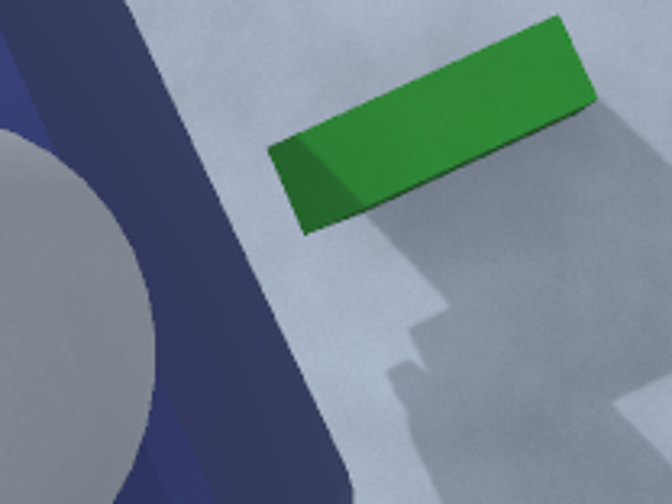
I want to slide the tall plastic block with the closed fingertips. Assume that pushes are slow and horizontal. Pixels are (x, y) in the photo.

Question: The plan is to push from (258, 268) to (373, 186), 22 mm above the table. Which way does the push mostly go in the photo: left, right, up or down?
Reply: right

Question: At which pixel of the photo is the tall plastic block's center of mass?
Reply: (447, 127)

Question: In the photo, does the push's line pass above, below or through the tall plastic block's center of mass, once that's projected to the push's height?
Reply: Through it

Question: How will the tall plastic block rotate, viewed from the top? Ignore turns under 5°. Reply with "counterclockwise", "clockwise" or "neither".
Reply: neither
